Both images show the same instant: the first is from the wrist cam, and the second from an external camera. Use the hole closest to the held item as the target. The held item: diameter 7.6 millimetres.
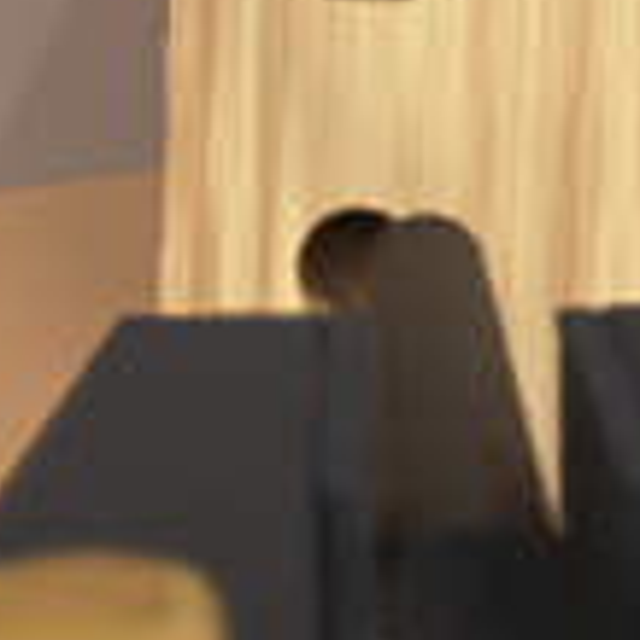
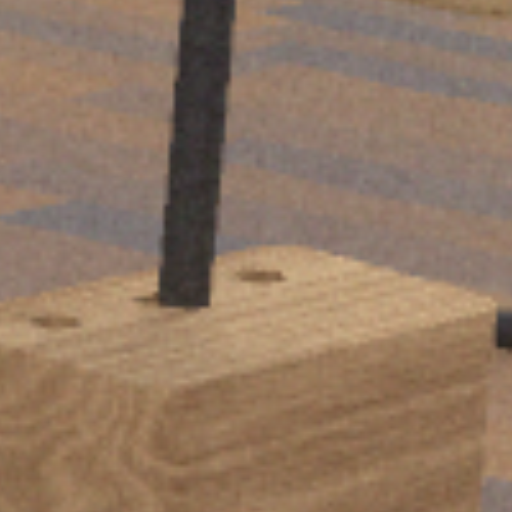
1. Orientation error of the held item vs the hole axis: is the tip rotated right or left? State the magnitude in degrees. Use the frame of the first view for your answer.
0°
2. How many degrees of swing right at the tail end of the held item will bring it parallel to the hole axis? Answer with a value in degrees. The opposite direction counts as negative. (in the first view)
0
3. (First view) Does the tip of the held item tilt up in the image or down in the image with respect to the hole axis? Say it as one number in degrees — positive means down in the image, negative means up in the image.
3
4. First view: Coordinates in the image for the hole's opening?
(358, 269)
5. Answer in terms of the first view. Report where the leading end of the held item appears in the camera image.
(426, 271)
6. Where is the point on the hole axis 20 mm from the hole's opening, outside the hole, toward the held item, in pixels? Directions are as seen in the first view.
(361, 355)
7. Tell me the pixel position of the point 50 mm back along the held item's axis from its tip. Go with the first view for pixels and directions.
(457, 488)
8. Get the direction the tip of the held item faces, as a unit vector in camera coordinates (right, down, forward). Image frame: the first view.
[-0.04, -0.04, 1.00]
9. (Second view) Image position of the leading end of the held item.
(183, 302)
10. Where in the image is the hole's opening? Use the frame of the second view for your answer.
(161, 298)
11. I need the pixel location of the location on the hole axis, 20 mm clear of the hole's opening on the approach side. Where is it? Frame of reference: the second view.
(168, 165)
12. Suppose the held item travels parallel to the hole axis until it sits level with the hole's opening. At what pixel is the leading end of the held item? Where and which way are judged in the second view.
(183, 304)
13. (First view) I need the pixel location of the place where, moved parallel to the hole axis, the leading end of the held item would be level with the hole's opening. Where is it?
(426, 269)
